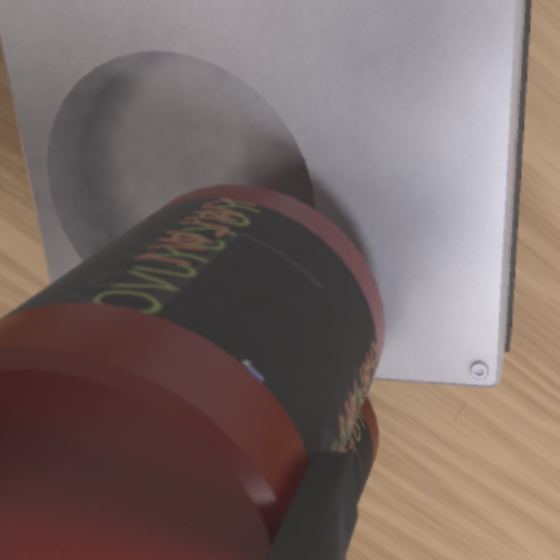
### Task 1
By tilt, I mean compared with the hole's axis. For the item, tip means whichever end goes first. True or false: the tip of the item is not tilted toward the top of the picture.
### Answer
False
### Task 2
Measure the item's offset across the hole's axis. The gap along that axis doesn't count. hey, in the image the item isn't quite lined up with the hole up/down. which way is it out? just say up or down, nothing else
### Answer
down
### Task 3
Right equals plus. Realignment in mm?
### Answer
-19.5 mm
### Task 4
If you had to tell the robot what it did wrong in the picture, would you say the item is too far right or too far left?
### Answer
I'd say it's too far right.
